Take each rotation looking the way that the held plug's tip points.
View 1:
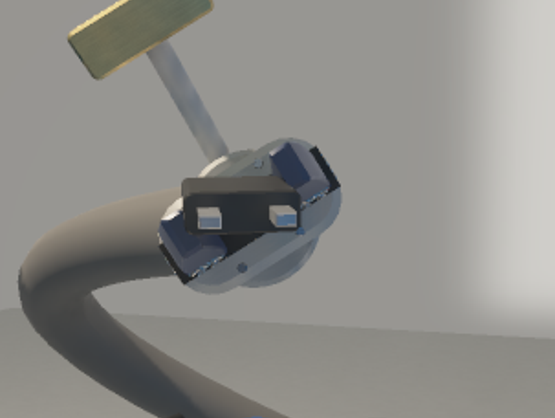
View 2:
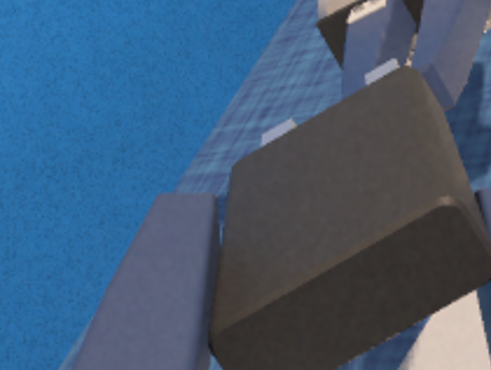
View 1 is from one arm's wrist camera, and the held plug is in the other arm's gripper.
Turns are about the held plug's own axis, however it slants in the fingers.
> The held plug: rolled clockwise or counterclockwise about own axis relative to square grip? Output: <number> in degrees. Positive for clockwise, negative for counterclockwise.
-31
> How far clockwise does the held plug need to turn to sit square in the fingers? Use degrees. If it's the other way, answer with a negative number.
31
